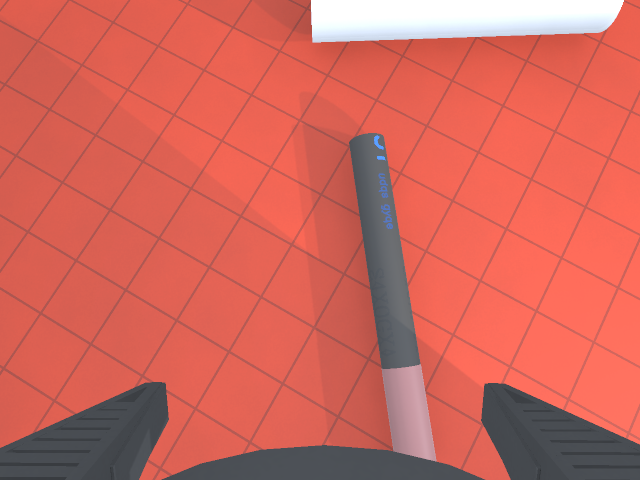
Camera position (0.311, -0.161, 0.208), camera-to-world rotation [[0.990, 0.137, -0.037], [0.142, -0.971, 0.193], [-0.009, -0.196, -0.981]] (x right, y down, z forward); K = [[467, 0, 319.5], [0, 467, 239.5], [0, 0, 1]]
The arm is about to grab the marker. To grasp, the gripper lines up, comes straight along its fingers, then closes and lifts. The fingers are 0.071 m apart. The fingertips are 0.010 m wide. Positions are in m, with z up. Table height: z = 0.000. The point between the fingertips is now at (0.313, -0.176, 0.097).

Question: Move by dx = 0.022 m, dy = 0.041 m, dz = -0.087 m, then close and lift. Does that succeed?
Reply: Yes

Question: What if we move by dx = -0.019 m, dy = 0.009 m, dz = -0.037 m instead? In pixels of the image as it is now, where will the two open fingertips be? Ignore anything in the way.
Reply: (151, 345) and (381, 345)

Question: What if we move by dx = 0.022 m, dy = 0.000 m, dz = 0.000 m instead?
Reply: (265, 416) and (583, 417)

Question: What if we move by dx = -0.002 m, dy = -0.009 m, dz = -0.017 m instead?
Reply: (175, 425) and (452, 426)

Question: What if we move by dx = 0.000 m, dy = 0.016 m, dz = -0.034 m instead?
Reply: (215, 330) and (448, 330)

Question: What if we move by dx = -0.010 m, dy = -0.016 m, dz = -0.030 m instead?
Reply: (157, 438) and (408, 439)

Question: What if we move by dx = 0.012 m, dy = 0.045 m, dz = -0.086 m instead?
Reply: (283, 266) and (451, 266)
